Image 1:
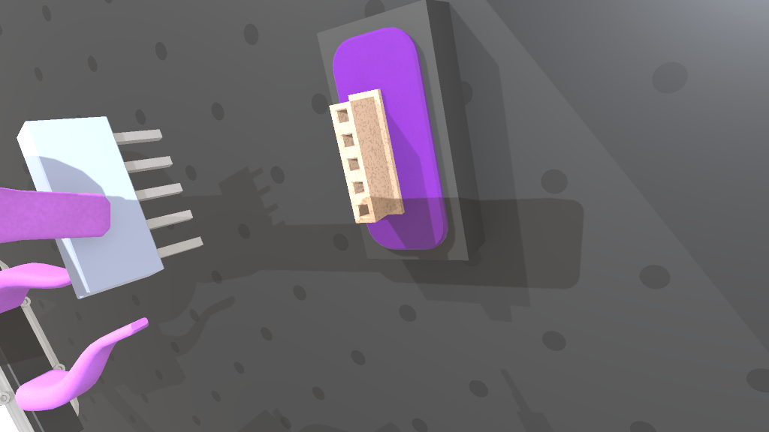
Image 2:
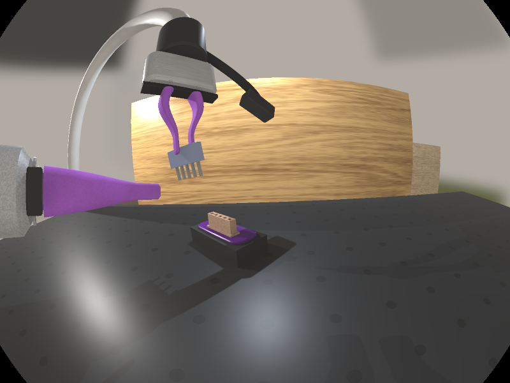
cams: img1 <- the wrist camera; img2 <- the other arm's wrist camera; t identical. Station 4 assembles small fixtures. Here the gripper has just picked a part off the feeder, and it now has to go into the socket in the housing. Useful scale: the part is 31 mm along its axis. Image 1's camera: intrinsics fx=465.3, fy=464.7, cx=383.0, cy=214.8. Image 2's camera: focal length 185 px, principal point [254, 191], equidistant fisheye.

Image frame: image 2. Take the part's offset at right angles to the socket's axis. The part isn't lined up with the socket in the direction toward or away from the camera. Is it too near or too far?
Too near
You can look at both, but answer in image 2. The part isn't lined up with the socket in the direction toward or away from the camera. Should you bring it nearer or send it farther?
Farther
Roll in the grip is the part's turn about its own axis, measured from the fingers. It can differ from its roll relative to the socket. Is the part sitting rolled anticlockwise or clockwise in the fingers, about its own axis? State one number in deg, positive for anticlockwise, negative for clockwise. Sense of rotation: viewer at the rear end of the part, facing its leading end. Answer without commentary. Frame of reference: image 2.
+19
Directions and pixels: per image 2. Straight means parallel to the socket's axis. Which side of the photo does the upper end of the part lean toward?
The left.
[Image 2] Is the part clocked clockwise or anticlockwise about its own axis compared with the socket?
Anticlockwise
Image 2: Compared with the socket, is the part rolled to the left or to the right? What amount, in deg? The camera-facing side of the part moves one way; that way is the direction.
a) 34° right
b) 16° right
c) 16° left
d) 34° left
b
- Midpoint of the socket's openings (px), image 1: [353, 165]
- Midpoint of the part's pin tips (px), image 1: [179, 188]
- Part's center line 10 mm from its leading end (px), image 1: [143, 195]
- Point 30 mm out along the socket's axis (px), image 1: [293, 190]
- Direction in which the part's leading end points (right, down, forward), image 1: [0.61, -0.23, 0.76]
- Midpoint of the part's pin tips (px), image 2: [189, 178]
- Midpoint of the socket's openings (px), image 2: [220, 216]
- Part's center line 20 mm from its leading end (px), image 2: [185, 158]
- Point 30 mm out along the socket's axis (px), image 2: [218, 188]
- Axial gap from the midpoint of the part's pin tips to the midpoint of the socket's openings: 44.5 mm
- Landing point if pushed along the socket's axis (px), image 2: [195, 221]
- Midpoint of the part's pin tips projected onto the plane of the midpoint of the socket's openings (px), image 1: [285, 154]
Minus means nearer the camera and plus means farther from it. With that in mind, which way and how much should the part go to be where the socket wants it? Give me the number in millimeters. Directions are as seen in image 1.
-26.4 mm
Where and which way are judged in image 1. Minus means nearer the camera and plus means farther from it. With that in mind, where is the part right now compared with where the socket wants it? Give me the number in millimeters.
+26.4 mm
